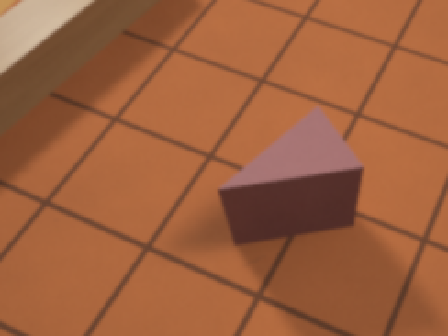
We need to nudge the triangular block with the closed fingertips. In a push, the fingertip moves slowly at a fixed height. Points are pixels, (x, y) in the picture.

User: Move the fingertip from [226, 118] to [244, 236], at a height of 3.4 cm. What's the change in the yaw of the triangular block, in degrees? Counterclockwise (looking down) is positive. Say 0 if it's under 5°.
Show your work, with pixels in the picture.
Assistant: In the picture, it goes mostly down.
The center of mass is at [301, 186]. Projected to the push's height, it's at [301, 165].
The push's line passes left of the center of mass.
Pushing down, left of the center of mass, turns it counterclockwise.
Answer: 36
